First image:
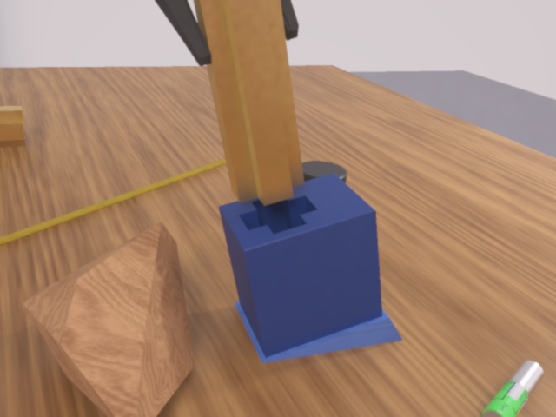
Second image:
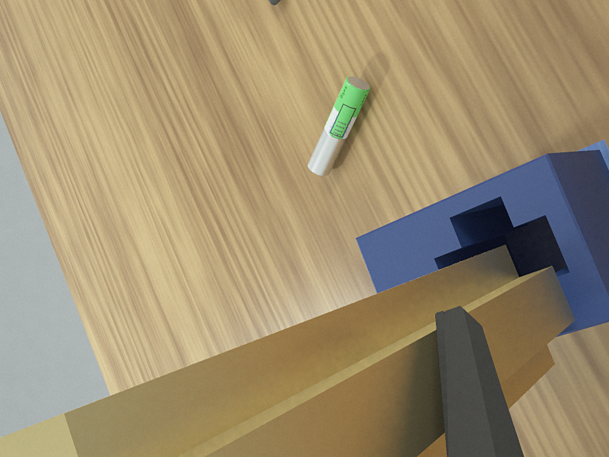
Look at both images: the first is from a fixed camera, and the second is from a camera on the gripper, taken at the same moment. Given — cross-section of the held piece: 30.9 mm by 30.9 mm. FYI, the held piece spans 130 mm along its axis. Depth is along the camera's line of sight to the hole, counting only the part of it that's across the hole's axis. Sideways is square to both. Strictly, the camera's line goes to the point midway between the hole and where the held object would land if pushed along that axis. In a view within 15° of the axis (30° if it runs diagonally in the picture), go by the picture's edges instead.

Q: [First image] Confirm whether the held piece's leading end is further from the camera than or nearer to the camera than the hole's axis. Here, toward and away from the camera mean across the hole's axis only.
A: Further
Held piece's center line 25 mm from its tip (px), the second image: x=467, y=334

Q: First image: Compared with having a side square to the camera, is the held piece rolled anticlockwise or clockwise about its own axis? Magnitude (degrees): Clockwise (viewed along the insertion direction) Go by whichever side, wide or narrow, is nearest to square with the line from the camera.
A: 14 degrees anticlockwise
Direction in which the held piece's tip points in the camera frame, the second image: [0.56, -0.11, 0.82]

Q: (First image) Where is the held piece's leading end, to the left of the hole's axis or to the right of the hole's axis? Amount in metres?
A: 0.0026 m left

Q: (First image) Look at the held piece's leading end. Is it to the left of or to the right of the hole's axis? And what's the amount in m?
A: 0.0026 m left
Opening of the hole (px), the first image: x=277, y=212

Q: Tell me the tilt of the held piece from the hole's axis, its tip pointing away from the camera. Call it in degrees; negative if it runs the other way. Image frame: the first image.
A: 0
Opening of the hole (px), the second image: x=498, y=265
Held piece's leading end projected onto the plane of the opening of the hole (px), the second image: x=514, y=305
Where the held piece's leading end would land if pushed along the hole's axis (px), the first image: x=270, y=201
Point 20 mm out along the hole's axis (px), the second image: x=469, y=277
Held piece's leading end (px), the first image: x=267, y=187
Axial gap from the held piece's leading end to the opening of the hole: 0.0076 m
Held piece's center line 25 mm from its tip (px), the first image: x=259, y=136
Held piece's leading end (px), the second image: x=504, y=311
